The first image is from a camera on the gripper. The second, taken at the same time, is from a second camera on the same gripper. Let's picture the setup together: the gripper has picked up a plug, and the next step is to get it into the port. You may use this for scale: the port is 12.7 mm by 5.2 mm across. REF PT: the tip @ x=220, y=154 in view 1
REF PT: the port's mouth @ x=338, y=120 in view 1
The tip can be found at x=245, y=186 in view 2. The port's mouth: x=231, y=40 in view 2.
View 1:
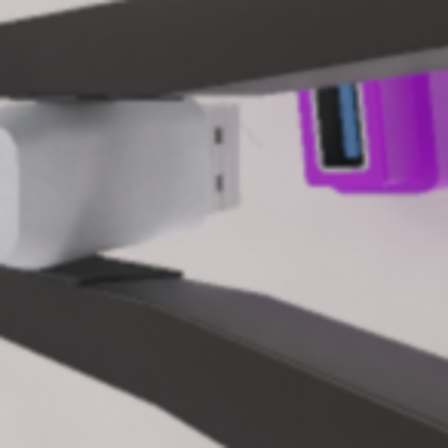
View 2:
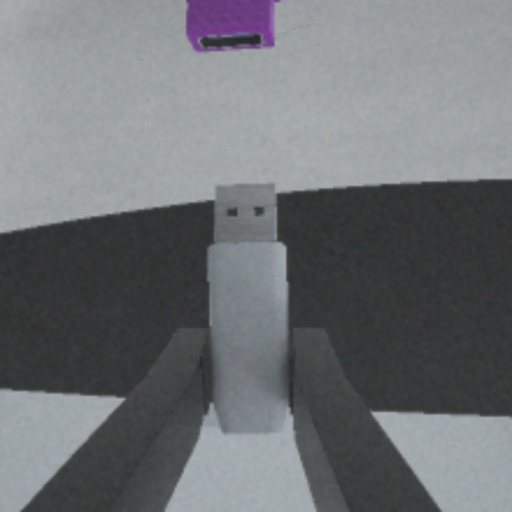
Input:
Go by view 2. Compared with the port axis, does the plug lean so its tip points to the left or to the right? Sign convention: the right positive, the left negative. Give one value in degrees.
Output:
-1.0

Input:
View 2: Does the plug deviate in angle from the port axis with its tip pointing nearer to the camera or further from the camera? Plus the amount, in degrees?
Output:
Further, 0.4°

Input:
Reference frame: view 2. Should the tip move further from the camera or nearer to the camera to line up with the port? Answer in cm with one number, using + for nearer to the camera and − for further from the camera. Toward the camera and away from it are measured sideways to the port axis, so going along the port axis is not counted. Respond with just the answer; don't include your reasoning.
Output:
0.13

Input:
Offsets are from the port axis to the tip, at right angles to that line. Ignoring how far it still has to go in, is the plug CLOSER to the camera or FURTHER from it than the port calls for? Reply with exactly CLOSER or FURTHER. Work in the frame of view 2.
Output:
FURTHER

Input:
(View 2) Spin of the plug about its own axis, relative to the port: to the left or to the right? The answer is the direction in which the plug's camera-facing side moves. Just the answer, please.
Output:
Right
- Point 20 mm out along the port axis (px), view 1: x=276, y=125
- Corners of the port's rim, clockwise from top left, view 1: x=312, y=73, x=356, y=70, x=366, y=167, x=321, y=168
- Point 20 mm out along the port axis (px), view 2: x=230, y=127
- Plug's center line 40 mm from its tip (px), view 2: x=250, y=386
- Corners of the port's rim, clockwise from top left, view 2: x=198, y=38, x=259, y=33, x=262, y=44, x=203, y=48
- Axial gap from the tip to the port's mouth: 3.21 cm
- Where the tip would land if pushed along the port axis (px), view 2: x=246, y=43
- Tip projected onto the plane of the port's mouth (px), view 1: x=326, y=142

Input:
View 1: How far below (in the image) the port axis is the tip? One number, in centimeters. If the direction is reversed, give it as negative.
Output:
0.28

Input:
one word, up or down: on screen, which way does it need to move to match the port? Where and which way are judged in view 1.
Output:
up
